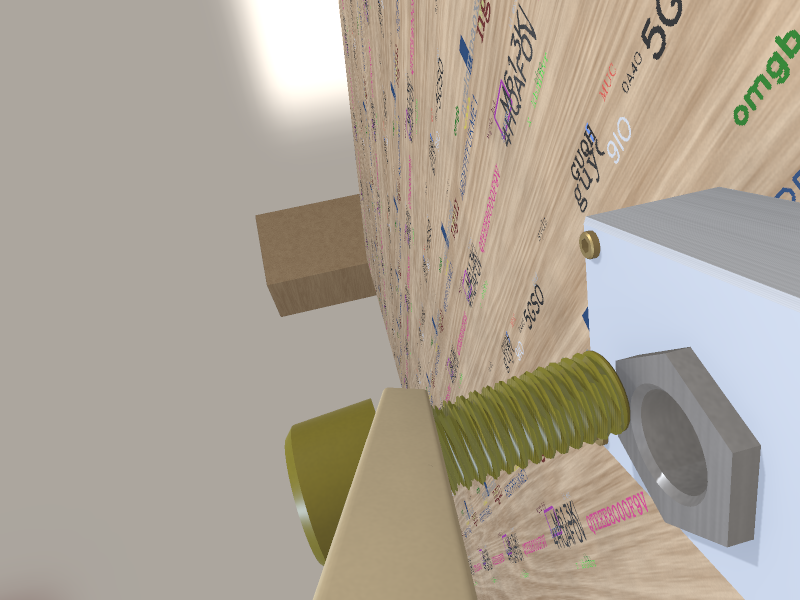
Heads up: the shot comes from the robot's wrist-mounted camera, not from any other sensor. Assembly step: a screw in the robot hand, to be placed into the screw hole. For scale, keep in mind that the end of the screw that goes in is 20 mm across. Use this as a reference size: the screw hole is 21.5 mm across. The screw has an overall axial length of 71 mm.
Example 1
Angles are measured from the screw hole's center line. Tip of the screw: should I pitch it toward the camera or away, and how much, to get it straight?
Away, 2°

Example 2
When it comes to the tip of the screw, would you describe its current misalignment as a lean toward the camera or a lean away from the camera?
Toward

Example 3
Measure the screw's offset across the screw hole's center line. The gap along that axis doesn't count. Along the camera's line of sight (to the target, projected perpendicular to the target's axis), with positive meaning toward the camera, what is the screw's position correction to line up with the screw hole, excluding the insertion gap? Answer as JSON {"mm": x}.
{"mm": 11}
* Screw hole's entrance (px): [664, 443]
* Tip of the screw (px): [606, 389]
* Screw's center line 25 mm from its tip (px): [504, 426]
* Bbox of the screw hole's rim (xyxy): [634, 391, 701, 498]
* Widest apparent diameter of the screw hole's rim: 116 px
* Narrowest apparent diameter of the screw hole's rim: 51 px
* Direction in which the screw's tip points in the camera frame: [0.94, -0.31, 0.11]
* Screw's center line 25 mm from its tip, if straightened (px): [501, 417]
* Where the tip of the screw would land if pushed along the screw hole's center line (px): [618, 386]
